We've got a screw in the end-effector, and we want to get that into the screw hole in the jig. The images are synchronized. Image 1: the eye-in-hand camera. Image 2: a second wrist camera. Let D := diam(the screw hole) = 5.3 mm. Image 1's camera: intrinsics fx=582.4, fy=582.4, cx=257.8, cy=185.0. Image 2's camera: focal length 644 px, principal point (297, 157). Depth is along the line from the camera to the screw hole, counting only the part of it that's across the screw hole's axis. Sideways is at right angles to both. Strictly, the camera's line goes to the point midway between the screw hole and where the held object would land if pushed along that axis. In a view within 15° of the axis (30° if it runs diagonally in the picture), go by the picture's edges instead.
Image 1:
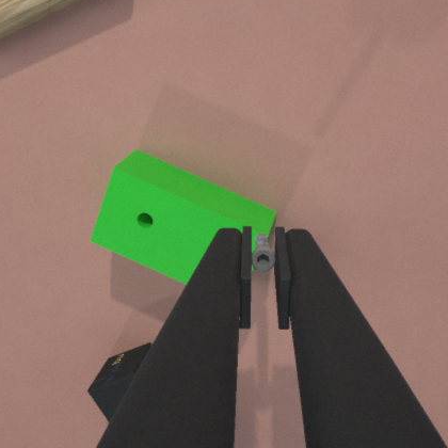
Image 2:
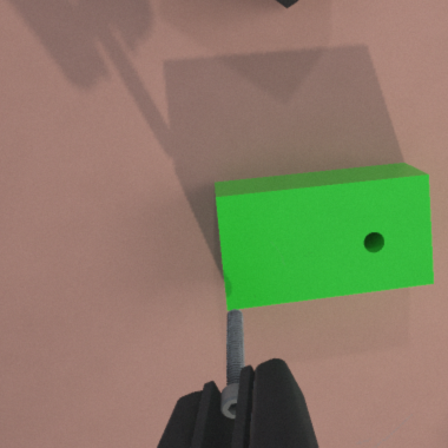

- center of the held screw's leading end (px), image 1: (261, 239)
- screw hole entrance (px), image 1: (145, 220)
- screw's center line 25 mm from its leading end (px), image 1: (262, 257)
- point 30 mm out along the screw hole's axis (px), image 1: (106, 265)
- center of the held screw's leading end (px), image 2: (234, 315)
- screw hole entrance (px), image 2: (374, 242)
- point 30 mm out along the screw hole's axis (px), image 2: (412, 283)
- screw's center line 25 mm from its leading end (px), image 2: (236, 396)
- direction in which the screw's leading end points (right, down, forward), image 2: [-0.10, -0.44, 0.89]
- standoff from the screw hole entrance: 3.6 mm
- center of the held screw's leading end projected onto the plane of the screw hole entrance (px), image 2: (234, 309)
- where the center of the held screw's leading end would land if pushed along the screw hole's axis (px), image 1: (262, 234)

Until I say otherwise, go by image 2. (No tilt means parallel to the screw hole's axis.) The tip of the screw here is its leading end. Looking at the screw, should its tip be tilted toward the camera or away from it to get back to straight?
away

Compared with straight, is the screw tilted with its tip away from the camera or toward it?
It's tilted with its tip toward the camera.

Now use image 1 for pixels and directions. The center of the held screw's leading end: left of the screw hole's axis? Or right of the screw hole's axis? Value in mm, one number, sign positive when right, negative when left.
33.7

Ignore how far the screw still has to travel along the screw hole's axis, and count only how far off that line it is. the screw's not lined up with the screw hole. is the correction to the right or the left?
to the left

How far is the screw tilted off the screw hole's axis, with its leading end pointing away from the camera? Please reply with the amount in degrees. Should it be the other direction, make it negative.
18

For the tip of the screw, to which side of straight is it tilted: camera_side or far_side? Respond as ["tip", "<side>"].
["tip", "far_side"]
